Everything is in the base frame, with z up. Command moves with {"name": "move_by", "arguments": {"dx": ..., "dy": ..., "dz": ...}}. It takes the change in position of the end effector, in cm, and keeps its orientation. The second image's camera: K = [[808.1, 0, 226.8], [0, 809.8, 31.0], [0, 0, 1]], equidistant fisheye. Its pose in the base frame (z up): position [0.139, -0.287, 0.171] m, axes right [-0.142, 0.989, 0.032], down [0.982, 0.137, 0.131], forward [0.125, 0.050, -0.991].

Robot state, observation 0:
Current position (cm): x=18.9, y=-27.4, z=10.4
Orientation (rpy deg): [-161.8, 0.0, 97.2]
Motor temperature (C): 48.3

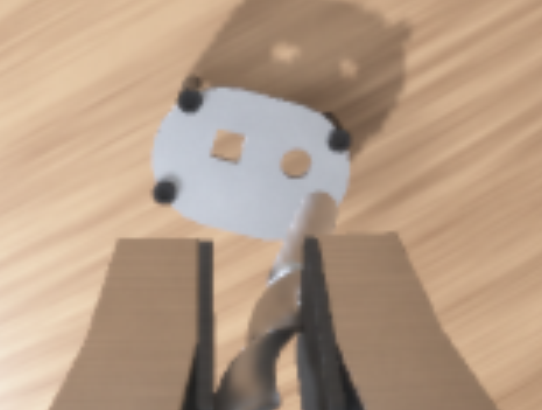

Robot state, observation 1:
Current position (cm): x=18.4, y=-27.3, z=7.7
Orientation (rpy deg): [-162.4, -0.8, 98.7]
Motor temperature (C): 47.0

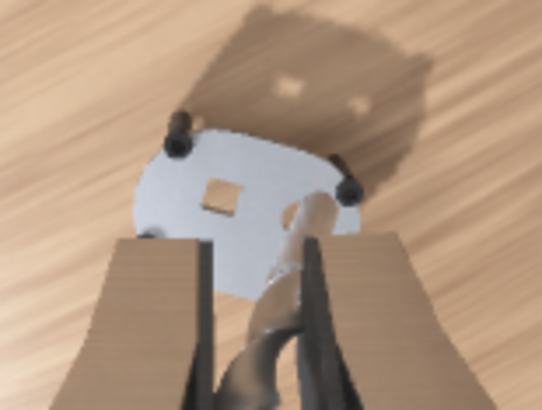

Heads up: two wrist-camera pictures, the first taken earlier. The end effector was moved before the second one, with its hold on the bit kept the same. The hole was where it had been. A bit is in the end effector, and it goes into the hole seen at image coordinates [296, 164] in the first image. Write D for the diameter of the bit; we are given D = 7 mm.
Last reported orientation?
[-162.4, -0.8, 98.7]
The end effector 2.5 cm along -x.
{"name": "move_by", "arguments": {"dx": -2.5, "dy": 0.0, "dz": 0.0}}
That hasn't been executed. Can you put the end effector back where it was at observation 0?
{"name": "move_by", "arguments": {"dx": 0.5, "dy": -0.1, "dz": 2.7}}
